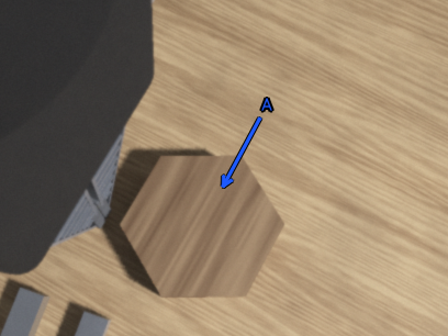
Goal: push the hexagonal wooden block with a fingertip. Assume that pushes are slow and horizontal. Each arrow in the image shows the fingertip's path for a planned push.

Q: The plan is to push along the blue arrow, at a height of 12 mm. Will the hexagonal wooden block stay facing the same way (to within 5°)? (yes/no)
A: yes
